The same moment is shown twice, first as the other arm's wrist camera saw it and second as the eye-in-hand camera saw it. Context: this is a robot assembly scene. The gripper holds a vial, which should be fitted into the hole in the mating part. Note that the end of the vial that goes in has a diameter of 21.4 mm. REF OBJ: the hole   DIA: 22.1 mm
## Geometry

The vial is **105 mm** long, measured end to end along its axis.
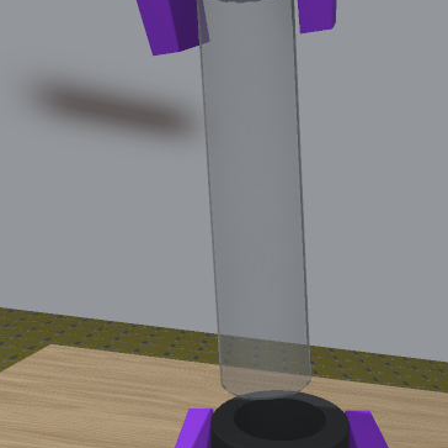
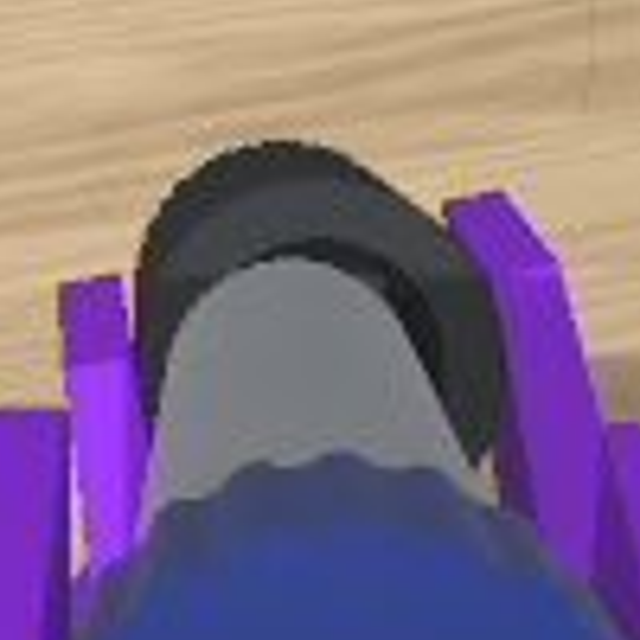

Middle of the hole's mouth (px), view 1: (279, 416)
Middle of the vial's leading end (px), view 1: (265, 382)
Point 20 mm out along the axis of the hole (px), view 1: (279, 334)
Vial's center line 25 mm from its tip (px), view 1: (260, 278)
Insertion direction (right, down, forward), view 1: [0.00, 1.00, 0.09]
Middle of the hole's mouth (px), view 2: (320, 365)
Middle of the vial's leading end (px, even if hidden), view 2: (291, 387)
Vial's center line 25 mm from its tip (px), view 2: (299, 448)
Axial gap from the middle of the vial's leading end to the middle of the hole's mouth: 8.3 mm
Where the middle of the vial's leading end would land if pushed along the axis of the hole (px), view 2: (284, 370)
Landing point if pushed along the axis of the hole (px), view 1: (266, 416)
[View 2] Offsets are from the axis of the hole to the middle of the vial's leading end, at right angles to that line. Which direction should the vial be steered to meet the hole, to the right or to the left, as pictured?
It should be steered to the right.
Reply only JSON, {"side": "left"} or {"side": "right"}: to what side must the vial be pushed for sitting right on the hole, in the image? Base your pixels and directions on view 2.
{"side": "right"}
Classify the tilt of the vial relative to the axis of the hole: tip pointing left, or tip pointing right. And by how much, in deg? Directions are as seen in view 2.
2.9 degrees right
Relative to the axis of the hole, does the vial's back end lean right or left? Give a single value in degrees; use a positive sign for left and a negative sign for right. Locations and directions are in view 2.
+2.9
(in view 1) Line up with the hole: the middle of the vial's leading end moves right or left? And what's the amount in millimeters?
3.2 mm right
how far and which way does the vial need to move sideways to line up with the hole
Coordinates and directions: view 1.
3.2 mm right
